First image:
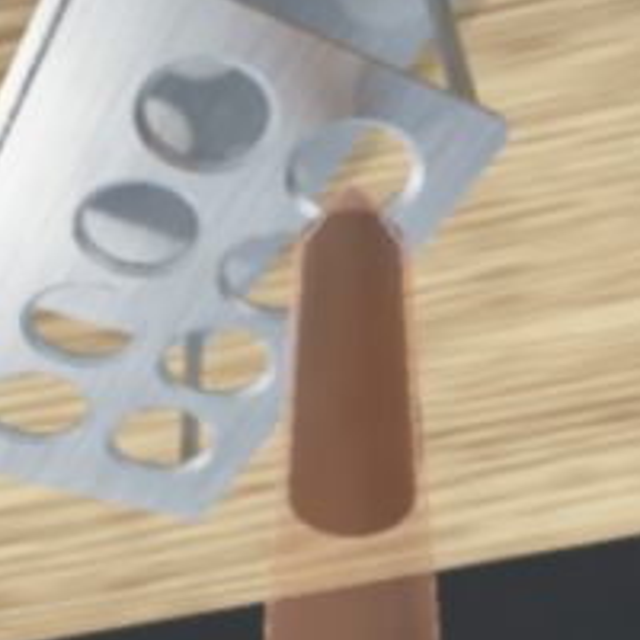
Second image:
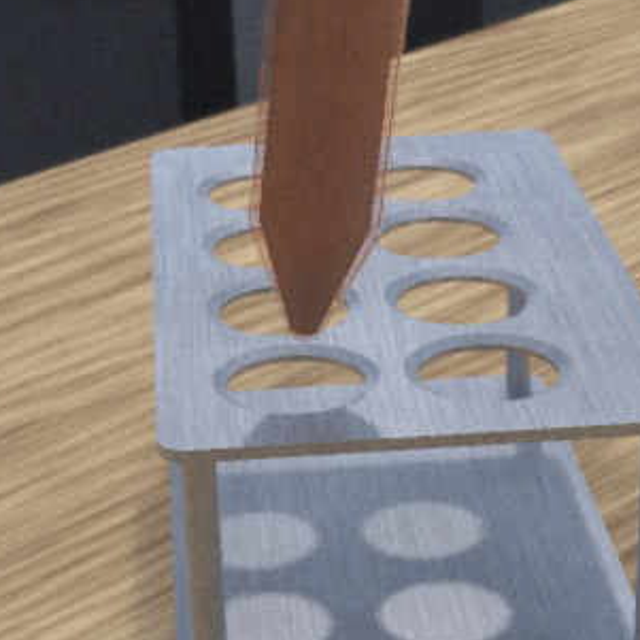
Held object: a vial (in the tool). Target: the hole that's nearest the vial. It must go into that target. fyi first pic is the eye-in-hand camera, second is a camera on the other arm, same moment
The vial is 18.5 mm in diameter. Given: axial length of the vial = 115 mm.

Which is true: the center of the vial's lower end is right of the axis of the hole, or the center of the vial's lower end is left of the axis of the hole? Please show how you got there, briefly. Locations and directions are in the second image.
Leading end at [303, 334], hole at [296, 377]
Gap along the axis ≈ 6.8 mm
Pushed straight in, it lands at [304, 377]
Its miss has a component of 8.7 px right
Scale that way ≈ 6.9 px/mm
Offset = 8.7 / 6.9 = 1.3 mm
Answer: right
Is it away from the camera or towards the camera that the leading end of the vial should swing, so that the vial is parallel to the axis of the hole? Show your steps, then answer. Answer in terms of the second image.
Leading end at [303, 334]
30 mm back along its center line: [323, 136]
If it were straight, that would be at [295, 132]
The difference has a component of 3.2 px towards the camera
At about 2.26 px/mm, that's 3.2 / 2.26 = 1.4 mm
Its rear end leans asin(1.4 / 30) = 3° that way, so its leading end points away from the camera
Answer: towards
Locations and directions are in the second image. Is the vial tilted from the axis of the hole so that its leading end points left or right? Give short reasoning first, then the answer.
Leading end at [303, 334]
30 mm back along its center line: [323, 136]
If it were straight, that would be at [295, 132]
The difference has a component of 27.5 px right
At about 7.33 px/mm, that's 27.5 / 7.33 = 3.8 mm
Its rear end leans asin(3.8 / 30) = 7° that way, so its leading end points left
Answer: left
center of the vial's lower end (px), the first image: [351, 196]
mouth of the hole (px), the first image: [354, 174]
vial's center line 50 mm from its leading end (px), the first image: [351, 412]
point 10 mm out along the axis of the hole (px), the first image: [359, 212]
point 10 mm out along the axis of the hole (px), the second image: [293, 313]
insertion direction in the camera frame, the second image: [0.03, 0.88, 0.47]
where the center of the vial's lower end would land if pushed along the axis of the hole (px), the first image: [348, 171]
